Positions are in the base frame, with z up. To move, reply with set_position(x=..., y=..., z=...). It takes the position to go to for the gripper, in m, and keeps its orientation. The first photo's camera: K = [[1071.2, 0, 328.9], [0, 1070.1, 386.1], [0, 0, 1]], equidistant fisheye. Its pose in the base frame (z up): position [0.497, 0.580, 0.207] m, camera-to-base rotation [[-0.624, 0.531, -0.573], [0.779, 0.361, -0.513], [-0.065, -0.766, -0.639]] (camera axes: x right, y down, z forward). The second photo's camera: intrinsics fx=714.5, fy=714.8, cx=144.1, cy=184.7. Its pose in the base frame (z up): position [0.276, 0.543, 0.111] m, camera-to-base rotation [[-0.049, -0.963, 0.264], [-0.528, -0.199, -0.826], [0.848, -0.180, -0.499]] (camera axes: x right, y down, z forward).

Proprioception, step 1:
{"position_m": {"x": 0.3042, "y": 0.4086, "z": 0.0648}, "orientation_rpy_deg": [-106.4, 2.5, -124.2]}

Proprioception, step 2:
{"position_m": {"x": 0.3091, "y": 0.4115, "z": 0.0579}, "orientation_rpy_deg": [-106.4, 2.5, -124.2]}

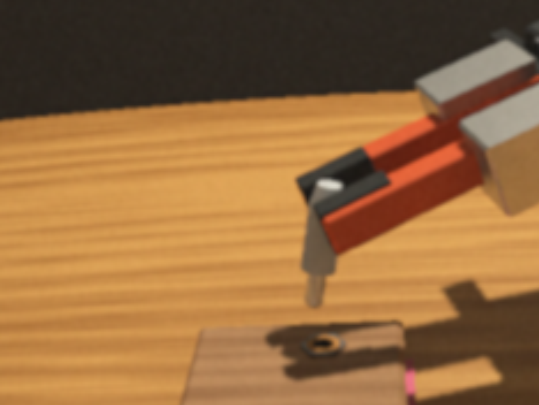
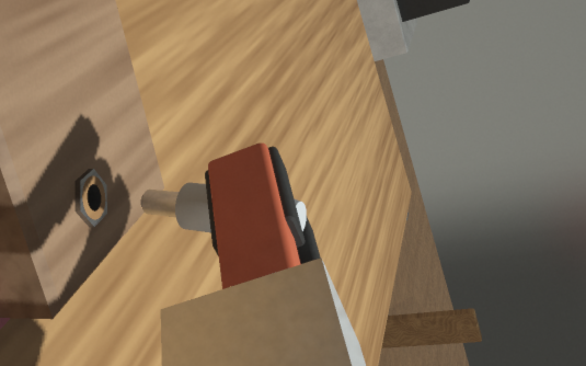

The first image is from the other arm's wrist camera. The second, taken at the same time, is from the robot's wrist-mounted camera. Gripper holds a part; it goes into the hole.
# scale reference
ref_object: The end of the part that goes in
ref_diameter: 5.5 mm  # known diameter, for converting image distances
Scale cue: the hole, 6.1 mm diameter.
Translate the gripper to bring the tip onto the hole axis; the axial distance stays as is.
set_position(x=0.3099, y=0.4149, z=0.0582)
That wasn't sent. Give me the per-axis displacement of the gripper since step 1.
{"x": 0.0049, "y": 0.0029, "z": -0.0069}
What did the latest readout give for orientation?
[-106.4, 2.5, -124.2]
